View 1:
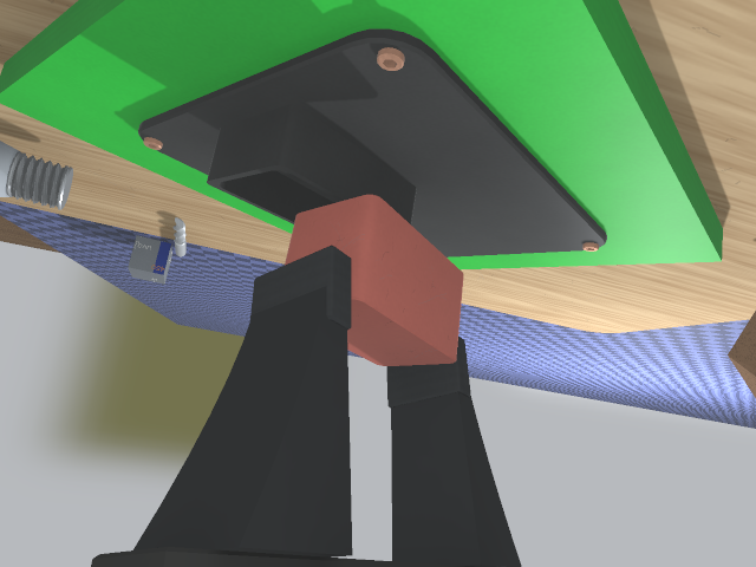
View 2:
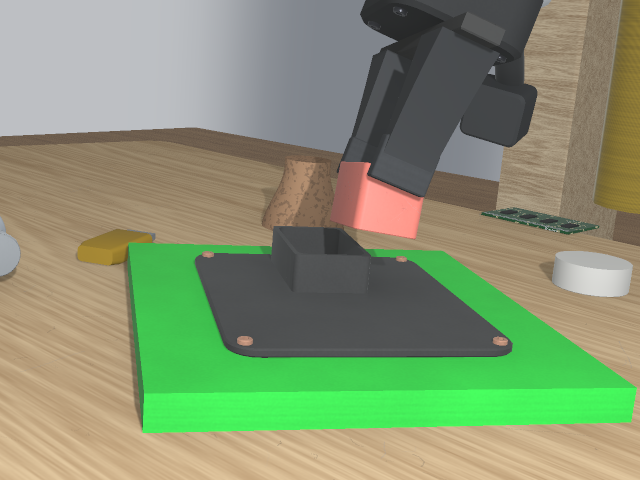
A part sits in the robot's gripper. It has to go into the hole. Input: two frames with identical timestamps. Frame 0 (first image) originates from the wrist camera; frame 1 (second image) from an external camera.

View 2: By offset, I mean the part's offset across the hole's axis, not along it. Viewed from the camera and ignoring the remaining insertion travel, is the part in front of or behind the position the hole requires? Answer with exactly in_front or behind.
in_front

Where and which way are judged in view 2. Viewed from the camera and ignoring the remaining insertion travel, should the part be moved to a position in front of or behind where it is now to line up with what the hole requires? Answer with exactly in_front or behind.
behind

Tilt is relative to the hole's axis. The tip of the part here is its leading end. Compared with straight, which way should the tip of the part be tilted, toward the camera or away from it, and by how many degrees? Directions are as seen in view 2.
Away from the camera, 10°

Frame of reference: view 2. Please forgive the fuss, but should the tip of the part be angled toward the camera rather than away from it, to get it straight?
No

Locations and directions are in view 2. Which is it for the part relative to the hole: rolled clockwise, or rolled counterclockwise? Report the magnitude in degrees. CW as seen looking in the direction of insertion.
2 degrees clockwise

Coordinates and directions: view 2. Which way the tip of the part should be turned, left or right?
It should be turned to the right.

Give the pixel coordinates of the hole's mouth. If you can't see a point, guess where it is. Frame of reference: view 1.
(313, 211)

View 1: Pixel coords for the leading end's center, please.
(384, 246)

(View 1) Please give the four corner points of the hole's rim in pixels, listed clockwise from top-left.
(212, 183), (281, 168), (403, 236), (336, 242)

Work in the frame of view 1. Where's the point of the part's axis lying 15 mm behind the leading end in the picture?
(375, 304)

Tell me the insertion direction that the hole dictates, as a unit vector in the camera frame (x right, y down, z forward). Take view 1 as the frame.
[0.16, -0.96, 0.21]

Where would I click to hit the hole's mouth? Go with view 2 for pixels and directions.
(319, 240)

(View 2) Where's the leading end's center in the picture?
(370, 229)

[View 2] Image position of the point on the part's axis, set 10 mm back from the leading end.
(375, 203)

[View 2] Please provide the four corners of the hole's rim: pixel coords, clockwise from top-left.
(277, 226), (338, 228), (366, 255), (298, 253)

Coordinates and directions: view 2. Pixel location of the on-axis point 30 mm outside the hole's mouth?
(326, 161)

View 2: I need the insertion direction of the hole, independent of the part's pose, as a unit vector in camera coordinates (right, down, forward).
[-0.08, 0.97, 0.22]

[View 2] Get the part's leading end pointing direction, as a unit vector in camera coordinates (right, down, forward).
[-0.18, 0.98, 0.05]

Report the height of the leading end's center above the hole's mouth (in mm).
6.8

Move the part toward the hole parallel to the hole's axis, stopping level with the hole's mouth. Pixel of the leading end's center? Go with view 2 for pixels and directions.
(369, 247)

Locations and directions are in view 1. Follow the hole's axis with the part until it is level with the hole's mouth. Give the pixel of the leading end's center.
(389, 219)

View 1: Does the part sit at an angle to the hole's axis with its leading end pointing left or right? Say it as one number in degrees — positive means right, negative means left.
0

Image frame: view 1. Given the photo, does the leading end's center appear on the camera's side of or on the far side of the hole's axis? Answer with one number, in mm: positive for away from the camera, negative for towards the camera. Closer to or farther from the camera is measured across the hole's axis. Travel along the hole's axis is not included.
-4.8

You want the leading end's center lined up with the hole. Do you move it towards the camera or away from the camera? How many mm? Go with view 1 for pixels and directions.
4.8 mm away
